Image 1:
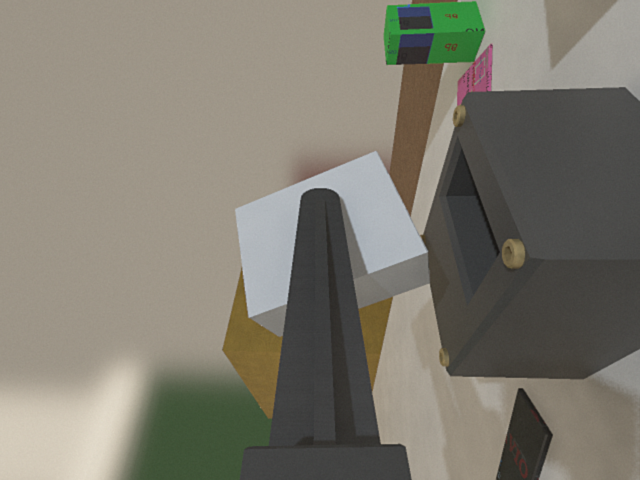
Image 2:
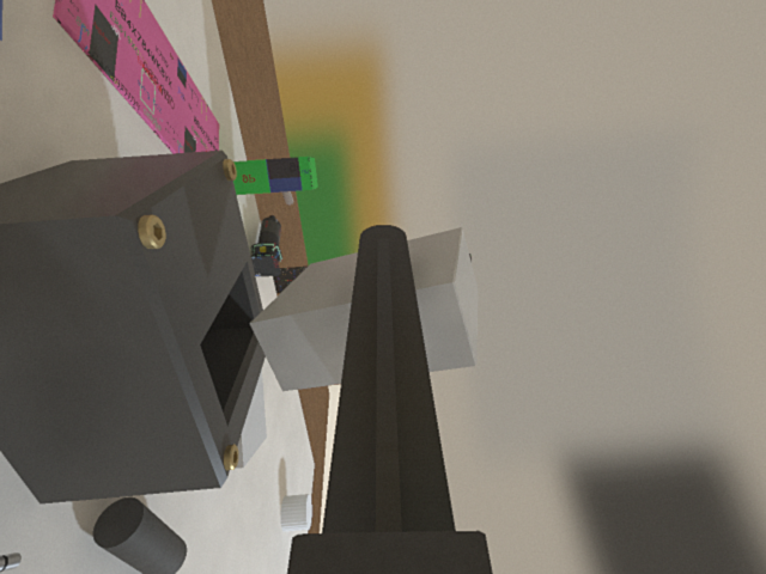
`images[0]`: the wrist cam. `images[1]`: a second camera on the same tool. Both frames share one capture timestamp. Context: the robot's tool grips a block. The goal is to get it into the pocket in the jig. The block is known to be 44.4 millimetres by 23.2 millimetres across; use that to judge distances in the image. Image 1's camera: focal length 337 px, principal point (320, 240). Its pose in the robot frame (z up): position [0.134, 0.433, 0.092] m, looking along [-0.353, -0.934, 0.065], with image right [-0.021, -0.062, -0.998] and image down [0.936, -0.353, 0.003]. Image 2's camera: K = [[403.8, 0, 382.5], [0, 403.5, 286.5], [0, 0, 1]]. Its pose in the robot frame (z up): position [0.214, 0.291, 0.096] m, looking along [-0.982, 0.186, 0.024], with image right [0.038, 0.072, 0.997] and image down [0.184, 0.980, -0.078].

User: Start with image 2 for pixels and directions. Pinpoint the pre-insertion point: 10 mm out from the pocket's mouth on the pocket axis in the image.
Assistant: (269, 331)

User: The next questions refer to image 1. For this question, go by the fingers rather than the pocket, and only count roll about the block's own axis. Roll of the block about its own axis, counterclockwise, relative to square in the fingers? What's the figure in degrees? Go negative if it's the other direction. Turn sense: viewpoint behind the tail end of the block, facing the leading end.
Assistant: -16

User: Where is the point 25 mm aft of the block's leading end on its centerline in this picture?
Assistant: (336, 240)

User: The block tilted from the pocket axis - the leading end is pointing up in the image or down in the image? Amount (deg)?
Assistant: 21 degrees up

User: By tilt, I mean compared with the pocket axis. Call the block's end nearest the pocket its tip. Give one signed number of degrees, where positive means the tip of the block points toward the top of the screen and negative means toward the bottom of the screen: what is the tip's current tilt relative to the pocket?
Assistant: 21

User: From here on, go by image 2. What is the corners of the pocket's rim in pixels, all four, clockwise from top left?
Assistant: (247, 268), (261, 326), (227, 416), (204, 346)

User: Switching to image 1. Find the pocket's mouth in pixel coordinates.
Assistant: (462, 217)

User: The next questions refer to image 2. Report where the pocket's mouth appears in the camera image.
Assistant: (238, 334)

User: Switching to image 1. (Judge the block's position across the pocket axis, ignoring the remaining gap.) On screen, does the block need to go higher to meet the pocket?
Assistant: No

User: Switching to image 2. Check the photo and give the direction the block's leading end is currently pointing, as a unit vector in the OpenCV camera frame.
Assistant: [-0.93, 0.19, 0.32]

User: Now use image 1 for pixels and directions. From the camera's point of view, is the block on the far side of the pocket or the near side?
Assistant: The far side

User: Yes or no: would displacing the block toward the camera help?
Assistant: Yes

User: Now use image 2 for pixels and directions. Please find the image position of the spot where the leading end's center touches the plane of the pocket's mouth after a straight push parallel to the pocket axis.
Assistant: (239, 324)

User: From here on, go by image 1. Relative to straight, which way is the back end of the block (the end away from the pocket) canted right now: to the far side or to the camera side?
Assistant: Far side

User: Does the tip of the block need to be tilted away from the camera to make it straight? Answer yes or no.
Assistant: yes

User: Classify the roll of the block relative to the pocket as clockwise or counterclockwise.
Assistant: Clockwise

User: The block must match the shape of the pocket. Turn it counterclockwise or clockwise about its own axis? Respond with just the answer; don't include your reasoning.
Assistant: Counterclockwise

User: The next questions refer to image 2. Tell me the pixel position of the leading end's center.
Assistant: (297, 320)

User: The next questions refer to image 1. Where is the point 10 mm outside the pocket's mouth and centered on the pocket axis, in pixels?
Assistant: (431, 217)

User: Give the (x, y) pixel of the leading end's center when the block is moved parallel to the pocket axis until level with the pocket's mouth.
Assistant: (458, 214)

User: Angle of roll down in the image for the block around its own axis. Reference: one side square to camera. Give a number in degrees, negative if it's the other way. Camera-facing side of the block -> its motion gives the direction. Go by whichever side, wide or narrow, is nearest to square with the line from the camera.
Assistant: -33

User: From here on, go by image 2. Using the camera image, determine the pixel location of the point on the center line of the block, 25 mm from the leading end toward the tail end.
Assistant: (366, 306)

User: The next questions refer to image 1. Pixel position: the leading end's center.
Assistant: (403, 215)

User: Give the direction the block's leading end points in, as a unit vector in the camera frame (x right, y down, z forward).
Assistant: [0.93, -0.36, -0.12]

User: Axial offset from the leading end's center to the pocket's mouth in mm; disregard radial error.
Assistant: 19.0 mm

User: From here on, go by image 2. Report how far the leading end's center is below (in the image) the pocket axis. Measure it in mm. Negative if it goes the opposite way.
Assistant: -3.0
